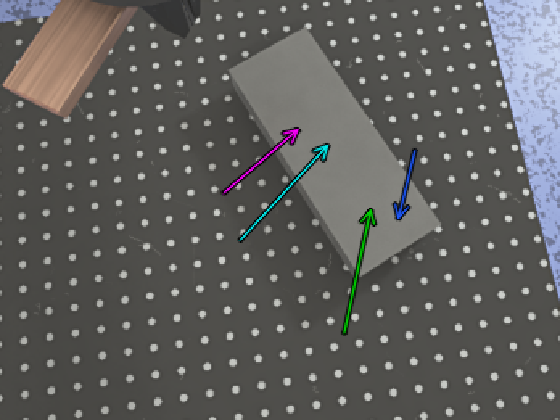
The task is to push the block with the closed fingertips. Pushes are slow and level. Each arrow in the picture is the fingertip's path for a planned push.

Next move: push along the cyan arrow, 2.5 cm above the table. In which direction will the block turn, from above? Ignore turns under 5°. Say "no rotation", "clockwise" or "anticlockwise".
no rotation
